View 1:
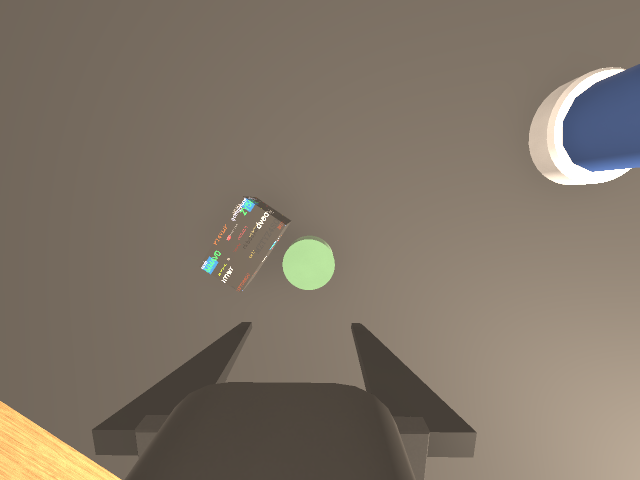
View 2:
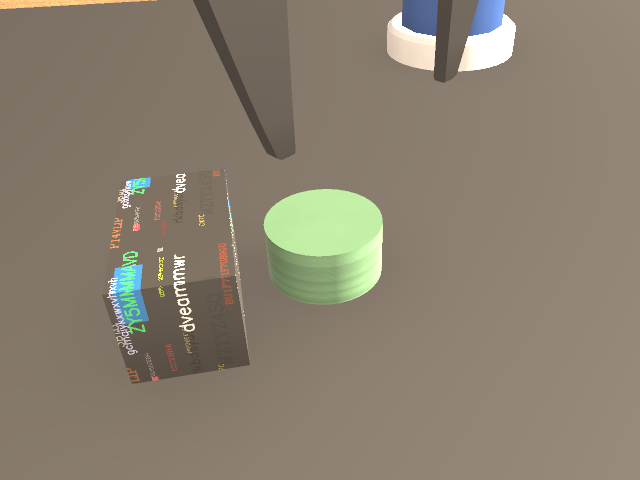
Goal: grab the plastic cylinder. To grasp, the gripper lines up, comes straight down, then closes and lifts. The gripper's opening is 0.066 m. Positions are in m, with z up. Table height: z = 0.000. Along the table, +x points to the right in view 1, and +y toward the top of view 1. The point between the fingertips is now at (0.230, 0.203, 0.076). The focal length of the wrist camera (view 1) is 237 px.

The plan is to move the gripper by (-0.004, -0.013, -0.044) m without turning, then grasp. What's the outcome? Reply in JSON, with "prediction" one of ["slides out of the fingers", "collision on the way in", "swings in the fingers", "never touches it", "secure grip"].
{"prediction": "never touches it"}

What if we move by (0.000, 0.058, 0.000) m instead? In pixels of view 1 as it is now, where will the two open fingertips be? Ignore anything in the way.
(247, 237) and (353, 239)

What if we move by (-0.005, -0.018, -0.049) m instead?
(263, 314) and (338, 315)
